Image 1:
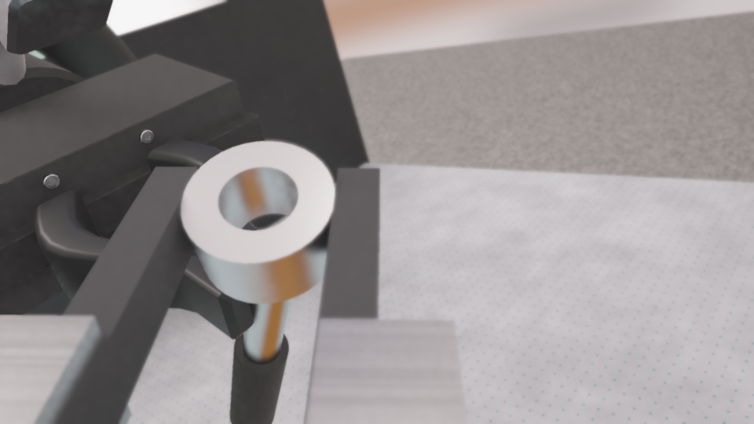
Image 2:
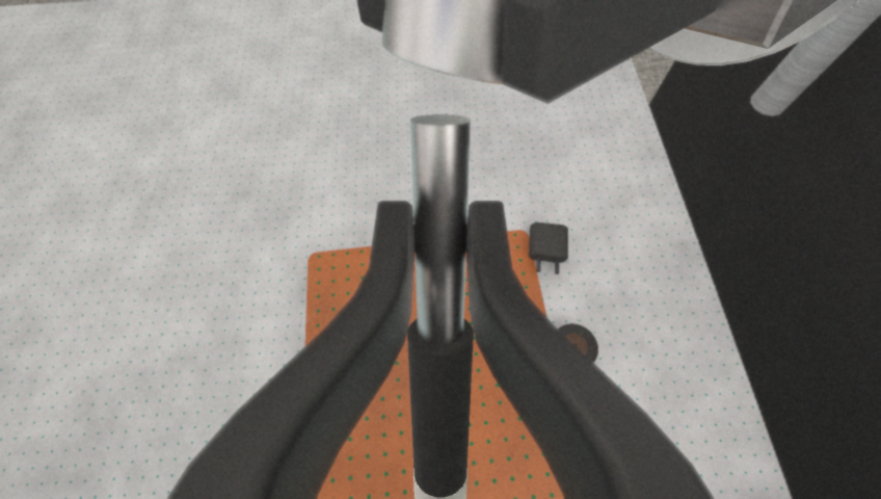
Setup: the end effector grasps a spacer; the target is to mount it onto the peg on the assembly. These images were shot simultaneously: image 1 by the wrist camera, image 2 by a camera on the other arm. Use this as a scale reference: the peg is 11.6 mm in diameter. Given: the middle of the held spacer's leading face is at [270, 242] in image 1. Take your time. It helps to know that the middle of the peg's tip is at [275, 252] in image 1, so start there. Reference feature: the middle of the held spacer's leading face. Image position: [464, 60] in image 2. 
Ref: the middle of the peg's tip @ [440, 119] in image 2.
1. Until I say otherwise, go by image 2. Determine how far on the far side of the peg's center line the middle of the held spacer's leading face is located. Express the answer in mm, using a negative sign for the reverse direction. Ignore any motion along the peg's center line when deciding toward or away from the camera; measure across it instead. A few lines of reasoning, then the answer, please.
Image 2: leading end at [464, 60], peg at [440, 119]
Image 1: leading end at [270, 242], peg at [275, 252]
Let g be the gap along the axis, d the offset away from image 2's camera, and s the offset to the right in image 2
s ≈ 4.3 mm
In image 2 it looks 10.5 mm out along the axis: 0.98 g + 0.18 d = 10.5
In image 1 it looks -1.2 mm across the axis (right is positive): 0.73 d - 0.68 s = -1.2
Solving: g = 10.3 mm, d = 2.4 mm
Answer: +2.4
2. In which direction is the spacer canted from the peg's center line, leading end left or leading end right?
left
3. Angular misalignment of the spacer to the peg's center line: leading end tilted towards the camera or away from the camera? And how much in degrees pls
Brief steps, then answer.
If it were straight, the spacer would be seen about 87° from end-on
It's seen about 81° from end-on
Its rear end leans 87 - 81 = 6° towards the camera, so its leading end points away from the camera
Answer: away, 6 degrees
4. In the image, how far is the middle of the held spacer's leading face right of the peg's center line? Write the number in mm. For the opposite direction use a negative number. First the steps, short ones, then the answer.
Leading end at [464, 60], peg at [440, 119]
Gap along the axis ≈ 10.3 mm
Pushed straight on, it lands at [462, 117]
Its miss has a component of 22.1 px right
Scale that way ≈ 5.12 px/mm
Offset = 22.1 / 5.12 = 4.3 mm
Answer: +4.3
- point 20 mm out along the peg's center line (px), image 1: [282, 199]
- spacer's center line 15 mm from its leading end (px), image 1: [259, 202]
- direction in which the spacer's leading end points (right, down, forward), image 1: [0.01, 0.59, 0.81]
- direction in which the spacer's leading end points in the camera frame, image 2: [-0.19, 0.80, 0.56]
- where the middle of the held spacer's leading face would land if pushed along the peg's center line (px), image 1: [267, 267]
